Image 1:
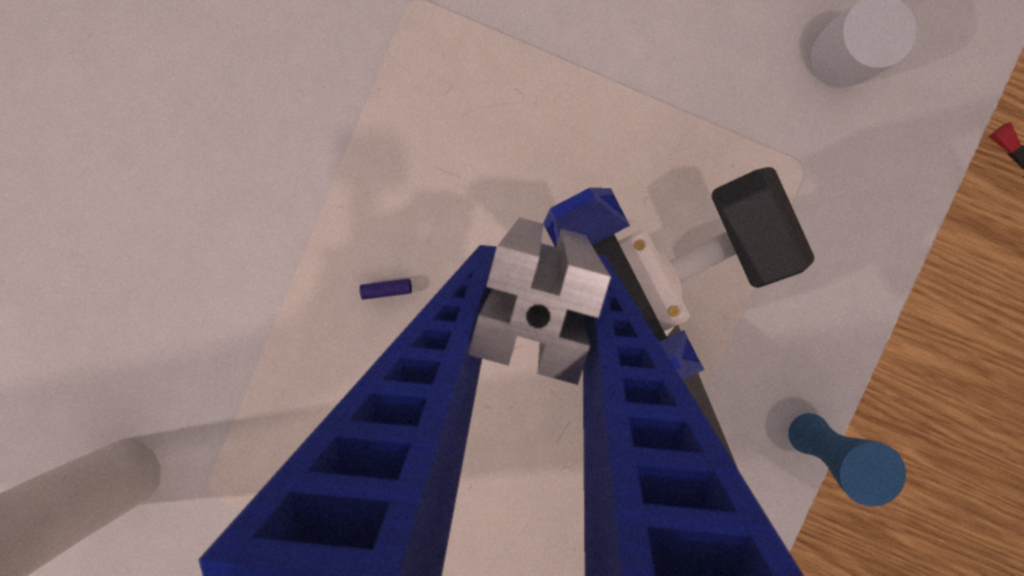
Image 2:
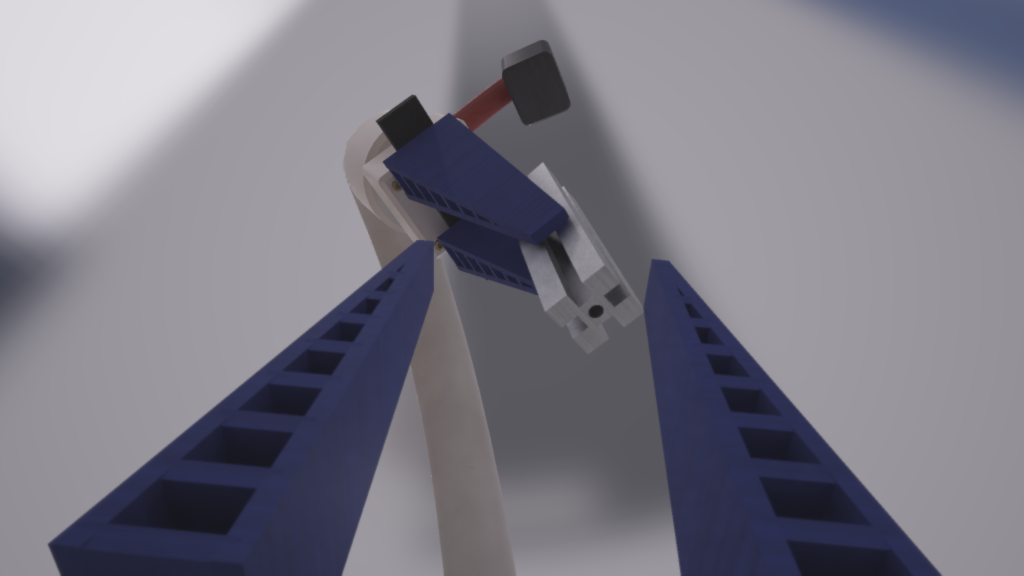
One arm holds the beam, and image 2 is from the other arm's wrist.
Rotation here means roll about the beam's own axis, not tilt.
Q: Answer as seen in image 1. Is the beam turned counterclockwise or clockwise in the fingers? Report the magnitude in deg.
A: Clockwise, 11°

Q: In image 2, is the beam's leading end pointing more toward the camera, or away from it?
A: Toward
